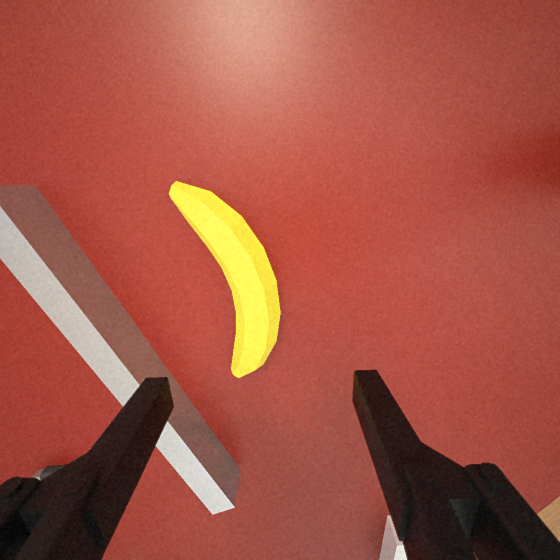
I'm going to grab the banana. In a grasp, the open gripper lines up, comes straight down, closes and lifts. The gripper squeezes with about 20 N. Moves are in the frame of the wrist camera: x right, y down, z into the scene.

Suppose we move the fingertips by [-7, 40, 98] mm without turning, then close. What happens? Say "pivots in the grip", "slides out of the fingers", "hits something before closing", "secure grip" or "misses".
misses
